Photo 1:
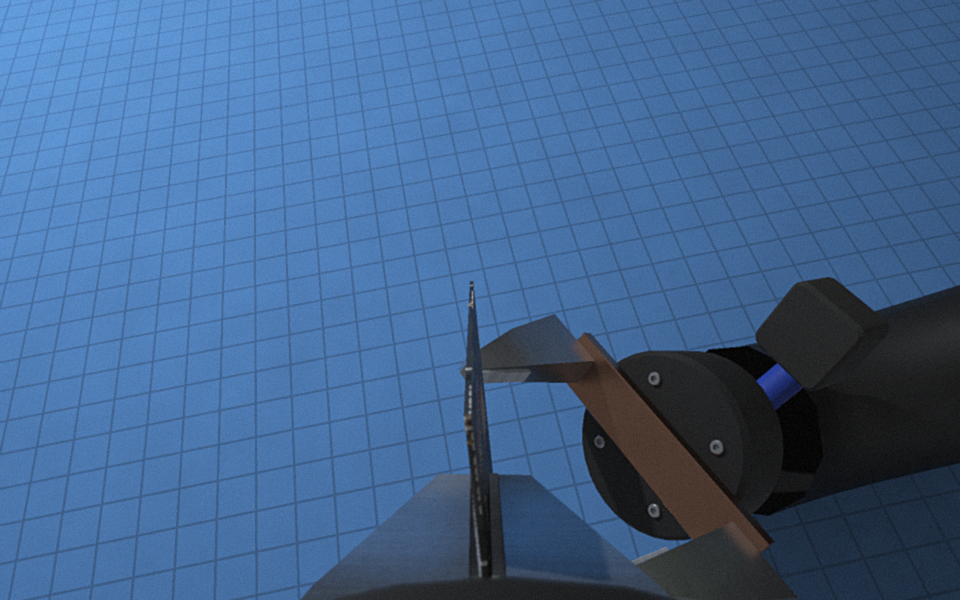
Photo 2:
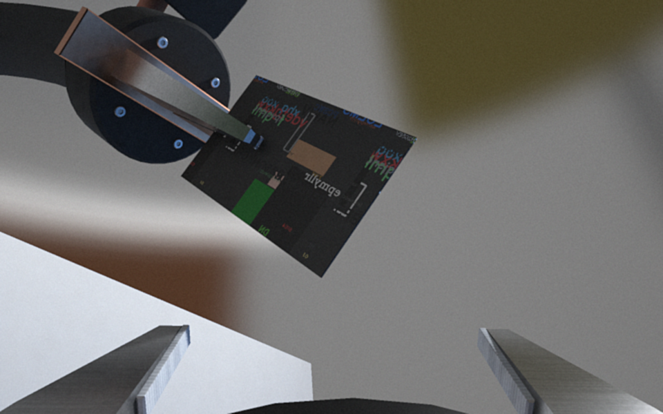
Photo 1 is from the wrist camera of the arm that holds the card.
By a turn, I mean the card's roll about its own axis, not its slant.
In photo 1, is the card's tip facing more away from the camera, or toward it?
Away

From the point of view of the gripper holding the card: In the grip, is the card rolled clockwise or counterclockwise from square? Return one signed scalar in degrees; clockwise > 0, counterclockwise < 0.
-7
